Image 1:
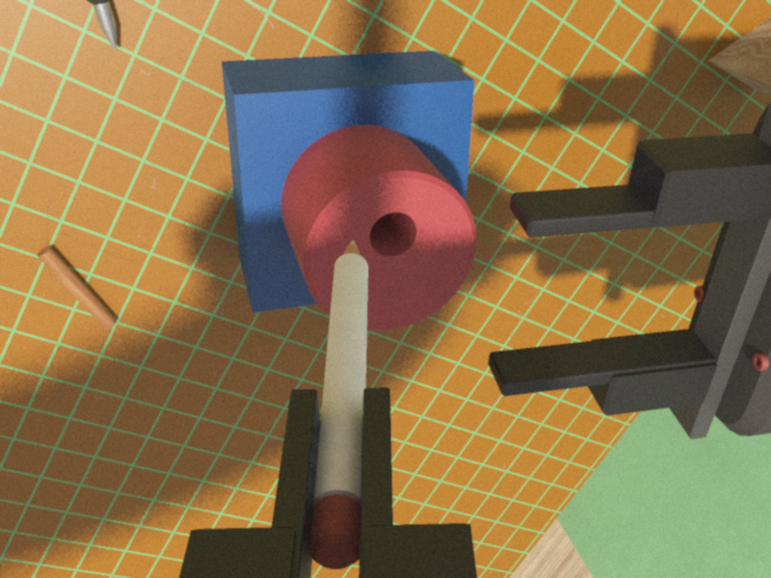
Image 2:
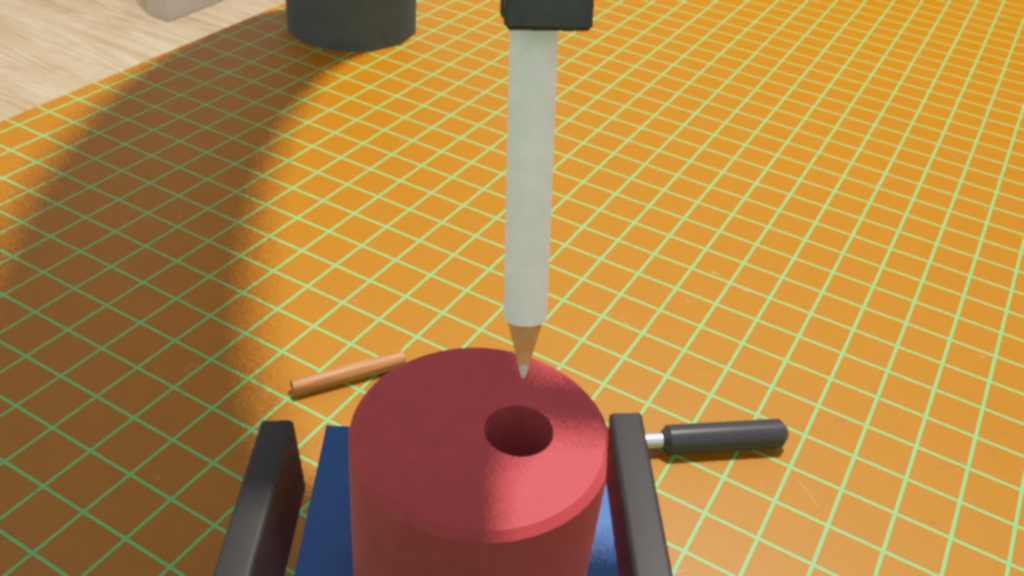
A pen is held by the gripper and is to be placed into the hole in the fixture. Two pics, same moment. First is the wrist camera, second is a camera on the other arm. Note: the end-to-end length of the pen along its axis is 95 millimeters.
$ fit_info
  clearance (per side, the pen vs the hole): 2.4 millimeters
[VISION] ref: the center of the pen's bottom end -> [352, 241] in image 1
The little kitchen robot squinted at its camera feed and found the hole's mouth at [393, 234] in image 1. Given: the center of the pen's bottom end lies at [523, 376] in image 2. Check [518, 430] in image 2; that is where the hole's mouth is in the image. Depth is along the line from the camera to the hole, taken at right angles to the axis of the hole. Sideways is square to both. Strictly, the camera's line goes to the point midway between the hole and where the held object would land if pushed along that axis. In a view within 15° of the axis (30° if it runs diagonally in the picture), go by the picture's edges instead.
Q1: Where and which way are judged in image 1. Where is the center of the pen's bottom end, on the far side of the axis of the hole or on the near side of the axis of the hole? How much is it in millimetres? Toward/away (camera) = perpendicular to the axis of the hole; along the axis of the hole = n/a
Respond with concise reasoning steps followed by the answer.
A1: Image 1: leading end at [352, 241], hole at [393, 234]
Image 2: leading end at [523, 376], hole at [518, 430]
Let g be the gap along the axis, d the offset away from image 1's camera, and s the offset to the right in image 1
s ≈ -10.0 mm
In image 1 it looks -4.1 mm out along the axis: 0.51 g + 0.86 d + 0.04 s = -4.1
In image 2 it looks 10.2 mm out along the axis: 0.69 g - 0.39 d - 0.61 s = 10.2
Solving: g = 2.6 mm, d = -5.9 mm
Final answer: 5.9 mm to the near side
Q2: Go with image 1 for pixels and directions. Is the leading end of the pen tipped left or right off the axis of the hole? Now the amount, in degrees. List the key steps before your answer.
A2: Leading end at [352, 241]
50 mm back along its center line: [345, 366]
If it were straight, that would be at [410, 351]
The difference has a component of 63.6 px left
At about 4.97 px/mm, that's 63.6 / 4.97 = 12.8 mm
Its rear end leans asin(12.8 / 50) = 15° that way, so its leading end points right
Final answer: 15 degrees right
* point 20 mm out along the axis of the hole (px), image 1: [416, 270]
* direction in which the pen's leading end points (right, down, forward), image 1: [-0.01, -0.55, 0.84]
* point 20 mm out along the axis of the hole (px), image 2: [528, 348]
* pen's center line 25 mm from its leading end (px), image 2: [527, 254]
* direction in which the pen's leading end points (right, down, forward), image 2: [-0.02, 0.92, 0.38]
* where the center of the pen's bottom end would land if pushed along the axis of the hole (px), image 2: [522, 386]
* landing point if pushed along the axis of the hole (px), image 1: [350, 237]
